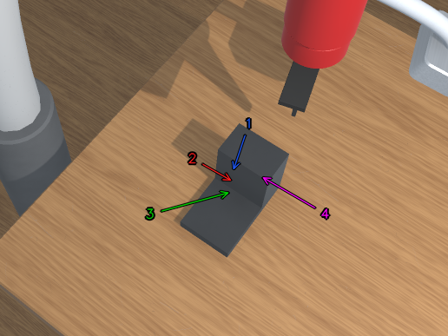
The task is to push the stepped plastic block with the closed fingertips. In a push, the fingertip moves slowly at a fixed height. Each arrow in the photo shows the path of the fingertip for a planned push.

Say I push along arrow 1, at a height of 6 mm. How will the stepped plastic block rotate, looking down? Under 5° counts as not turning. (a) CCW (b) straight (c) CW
a
